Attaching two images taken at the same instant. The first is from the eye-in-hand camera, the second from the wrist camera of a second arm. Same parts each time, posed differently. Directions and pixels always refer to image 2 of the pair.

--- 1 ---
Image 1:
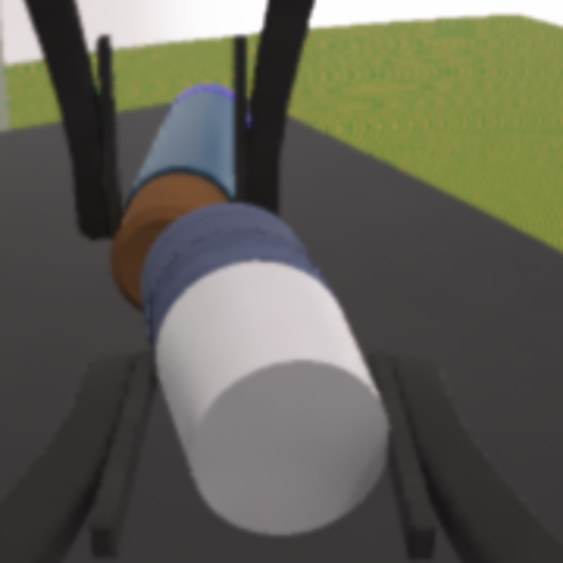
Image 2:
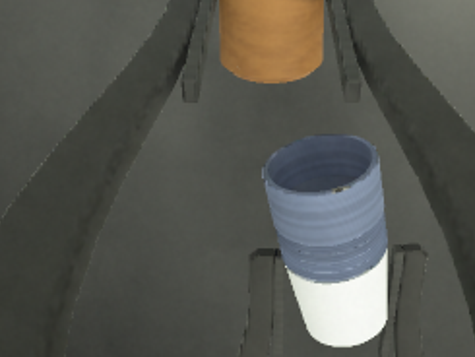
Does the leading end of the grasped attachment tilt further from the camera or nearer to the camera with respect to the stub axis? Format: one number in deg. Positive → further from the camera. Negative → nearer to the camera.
0.3

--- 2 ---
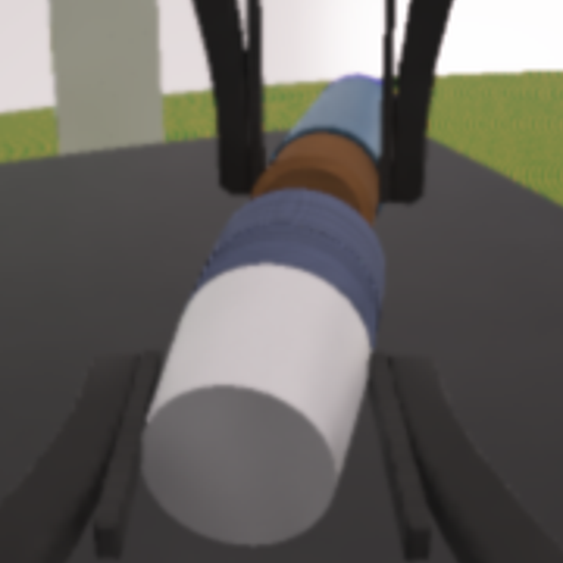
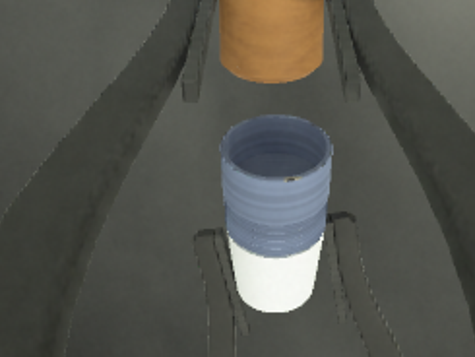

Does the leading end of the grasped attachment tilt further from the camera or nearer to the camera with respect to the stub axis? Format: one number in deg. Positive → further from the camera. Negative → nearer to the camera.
-7.3

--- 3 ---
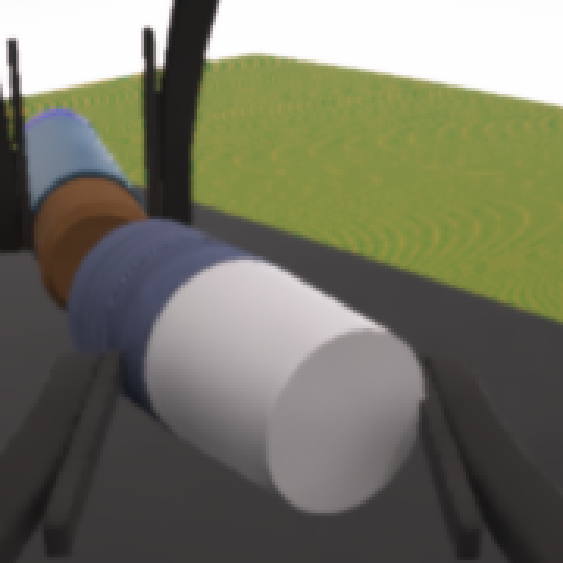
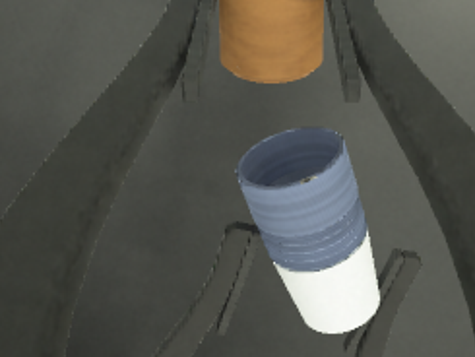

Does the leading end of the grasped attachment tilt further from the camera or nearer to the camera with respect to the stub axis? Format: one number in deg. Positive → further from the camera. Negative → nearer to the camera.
0.5

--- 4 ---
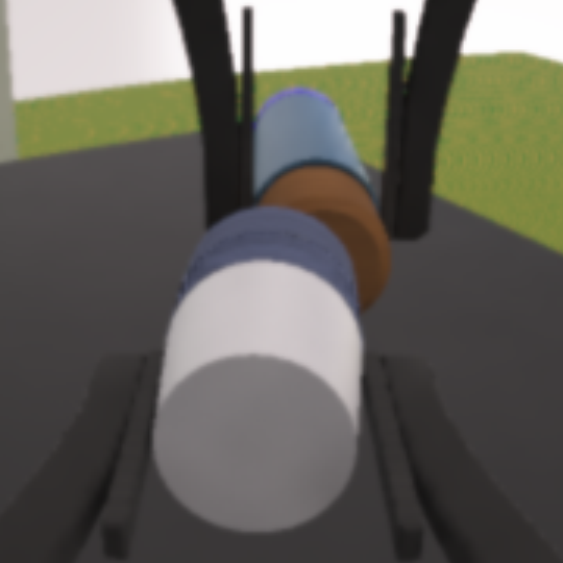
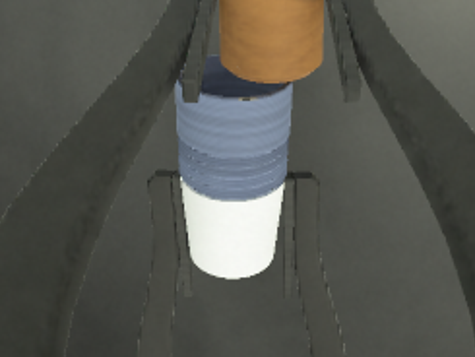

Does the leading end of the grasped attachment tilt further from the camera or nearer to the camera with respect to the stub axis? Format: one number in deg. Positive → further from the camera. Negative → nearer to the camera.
0.0

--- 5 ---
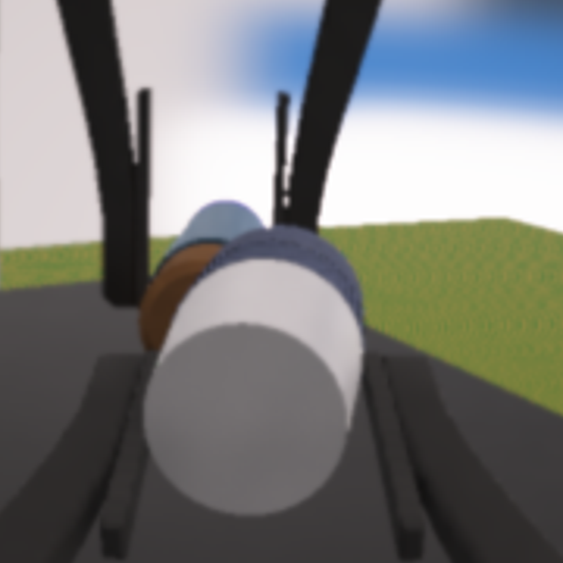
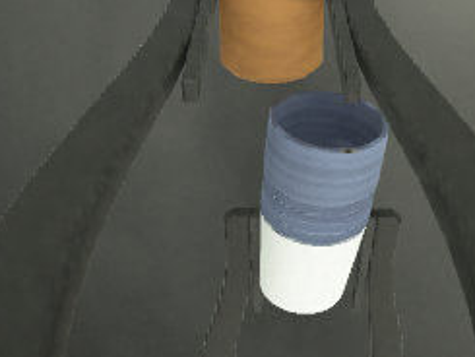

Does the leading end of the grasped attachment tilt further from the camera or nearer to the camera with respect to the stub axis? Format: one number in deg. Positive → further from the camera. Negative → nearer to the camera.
-2.7

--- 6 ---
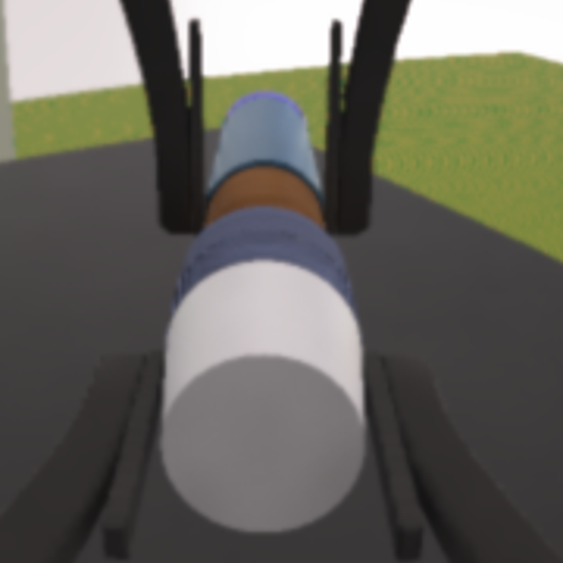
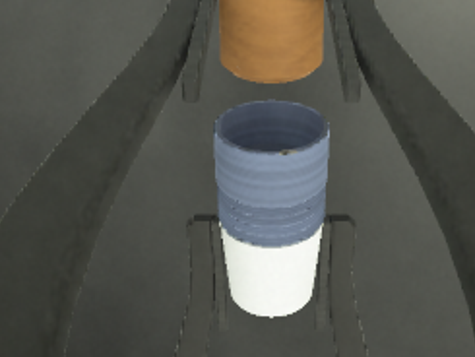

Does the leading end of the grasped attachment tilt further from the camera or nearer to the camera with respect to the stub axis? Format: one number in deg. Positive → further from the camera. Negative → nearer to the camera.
0.0
